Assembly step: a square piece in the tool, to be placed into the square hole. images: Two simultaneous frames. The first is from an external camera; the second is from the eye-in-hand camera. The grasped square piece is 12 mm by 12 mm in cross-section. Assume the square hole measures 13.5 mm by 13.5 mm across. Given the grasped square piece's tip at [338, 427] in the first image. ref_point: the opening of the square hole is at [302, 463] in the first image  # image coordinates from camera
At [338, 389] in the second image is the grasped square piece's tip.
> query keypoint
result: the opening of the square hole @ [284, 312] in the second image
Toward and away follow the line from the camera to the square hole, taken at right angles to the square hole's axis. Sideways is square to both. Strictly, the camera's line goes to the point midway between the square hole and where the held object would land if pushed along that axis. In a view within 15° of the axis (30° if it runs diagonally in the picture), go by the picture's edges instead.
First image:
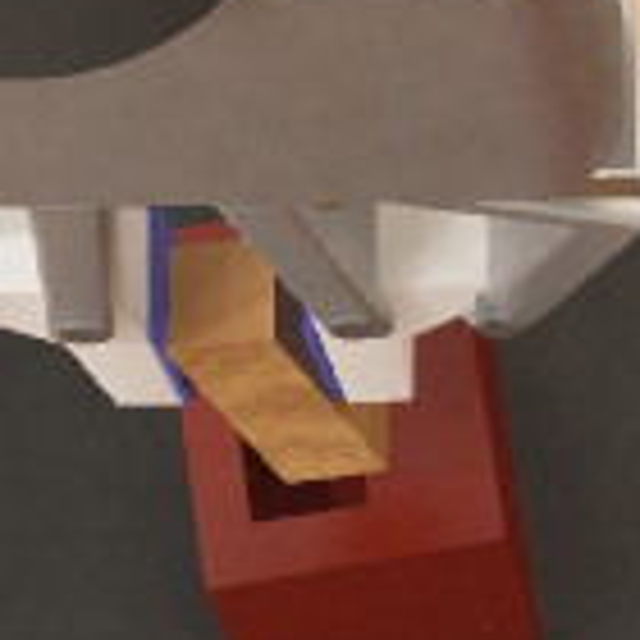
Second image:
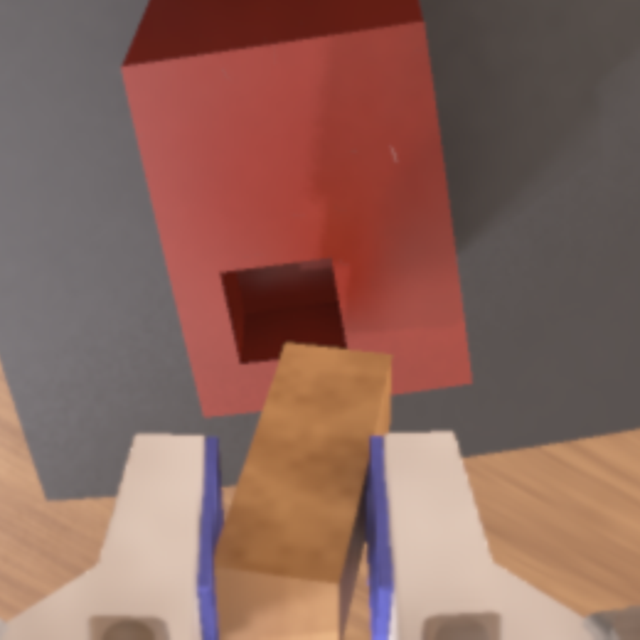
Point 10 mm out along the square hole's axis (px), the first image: [285, 417]
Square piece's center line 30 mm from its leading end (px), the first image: [233, 309]
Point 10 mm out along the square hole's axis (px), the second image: [281, 358]
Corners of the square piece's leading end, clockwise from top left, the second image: [285, 343], [392, 354], [389, 432], [287, 420]
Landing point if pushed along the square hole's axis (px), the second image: [337, 332]
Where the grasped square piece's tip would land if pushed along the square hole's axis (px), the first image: [358, 483]

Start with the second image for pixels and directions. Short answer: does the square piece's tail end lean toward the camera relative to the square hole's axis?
No

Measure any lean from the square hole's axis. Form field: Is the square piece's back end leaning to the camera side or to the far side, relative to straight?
The back end leans 7° to the far side.

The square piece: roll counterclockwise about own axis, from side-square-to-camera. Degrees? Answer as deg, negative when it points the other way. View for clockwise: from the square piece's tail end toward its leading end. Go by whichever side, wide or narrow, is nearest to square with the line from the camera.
11

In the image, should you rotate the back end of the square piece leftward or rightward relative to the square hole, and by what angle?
Rightward, 10°

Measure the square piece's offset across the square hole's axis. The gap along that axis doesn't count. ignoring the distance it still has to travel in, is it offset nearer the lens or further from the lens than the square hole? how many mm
further from the lens, 2.7 mm

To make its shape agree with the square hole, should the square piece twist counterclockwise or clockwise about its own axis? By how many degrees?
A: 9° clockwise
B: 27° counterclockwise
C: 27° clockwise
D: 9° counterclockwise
D

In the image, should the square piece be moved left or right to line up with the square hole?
Left

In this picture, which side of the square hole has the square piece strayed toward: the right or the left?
It has strayed toward the right.

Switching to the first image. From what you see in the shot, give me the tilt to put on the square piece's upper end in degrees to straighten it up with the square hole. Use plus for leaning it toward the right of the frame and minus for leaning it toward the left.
12°

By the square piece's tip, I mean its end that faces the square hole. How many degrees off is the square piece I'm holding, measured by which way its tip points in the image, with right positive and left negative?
12°
